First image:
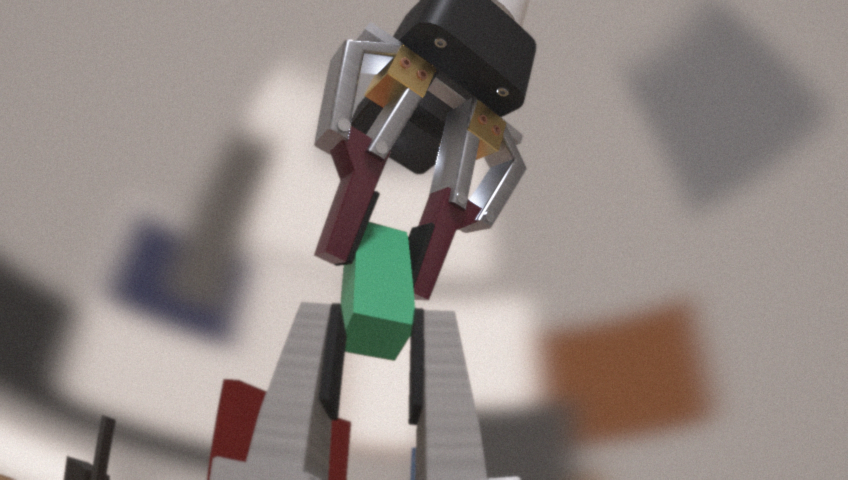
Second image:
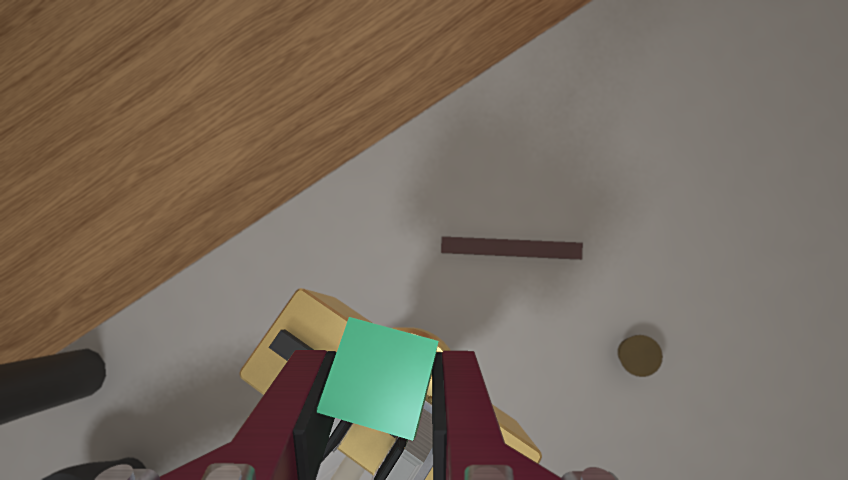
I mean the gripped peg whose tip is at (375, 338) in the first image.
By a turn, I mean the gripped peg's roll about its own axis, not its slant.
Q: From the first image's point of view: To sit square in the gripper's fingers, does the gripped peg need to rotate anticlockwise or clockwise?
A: Clockwise

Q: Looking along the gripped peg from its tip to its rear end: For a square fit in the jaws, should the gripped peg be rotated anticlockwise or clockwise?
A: Clockwise
